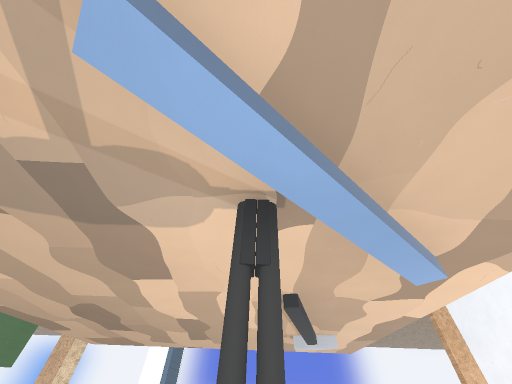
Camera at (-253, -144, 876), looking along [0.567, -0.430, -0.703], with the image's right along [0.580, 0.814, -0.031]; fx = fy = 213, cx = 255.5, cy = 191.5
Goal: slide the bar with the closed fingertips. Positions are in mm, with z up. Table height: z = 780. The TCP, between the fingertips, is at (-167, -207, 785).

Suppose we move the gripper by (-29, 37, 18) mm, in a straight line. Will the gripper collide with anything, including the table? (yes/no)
yes

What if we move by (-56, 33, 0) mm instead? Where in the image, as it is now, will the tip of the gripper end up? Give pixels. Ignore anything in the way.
(246, 112)

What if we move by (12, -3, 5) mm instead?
(263, 224)
